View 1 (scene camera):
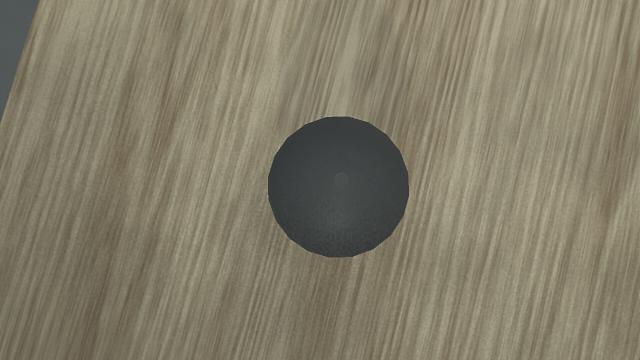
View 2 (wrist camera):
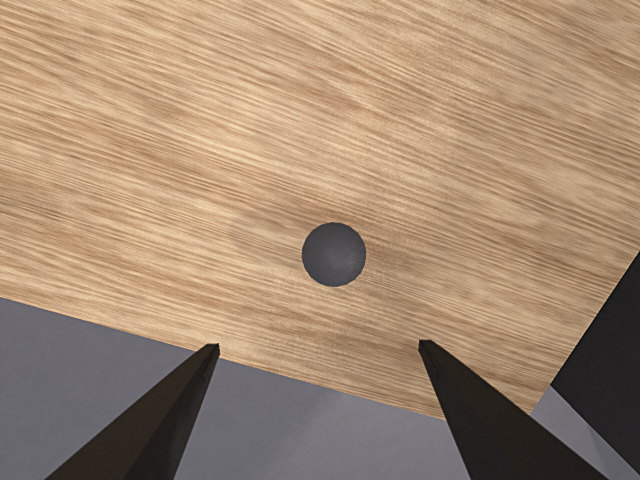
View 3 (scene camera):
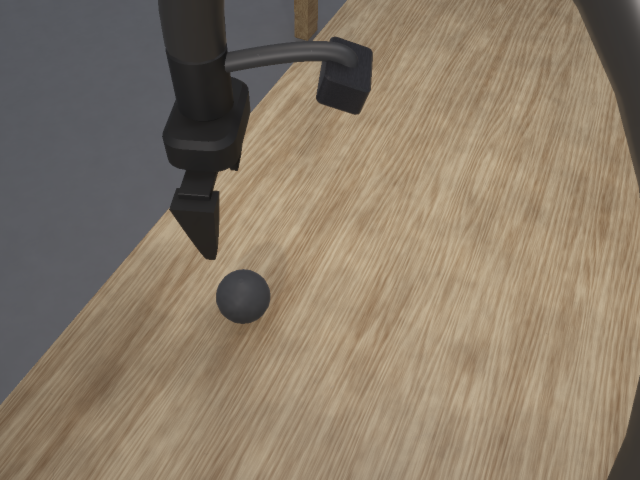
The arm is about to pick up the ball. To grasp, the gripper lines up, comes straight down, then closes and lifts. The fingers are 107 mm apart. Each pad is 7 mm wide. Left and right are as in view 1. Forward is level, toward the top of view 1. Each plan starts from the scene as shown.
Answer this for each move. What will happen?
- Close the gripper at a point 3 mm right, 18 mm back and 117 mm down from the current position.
It's held firmly, and lifts cleanly.
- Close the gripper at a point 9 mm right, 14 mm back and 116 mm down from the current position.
It's held firmly, and lifts cleanly.
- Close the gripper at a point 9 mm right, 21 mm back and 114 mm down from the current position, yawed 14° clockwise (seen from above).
It's held firmly, and lifts cleanly.
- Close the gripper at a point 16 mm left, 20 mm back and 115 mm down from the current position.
It slips out as the fingers close.
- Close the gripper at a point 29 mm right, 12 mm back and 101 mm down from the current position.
It slips out of the fingers as they lift.
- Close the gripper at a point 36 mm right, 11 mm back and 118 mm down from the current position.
It slips out as the fingers close.
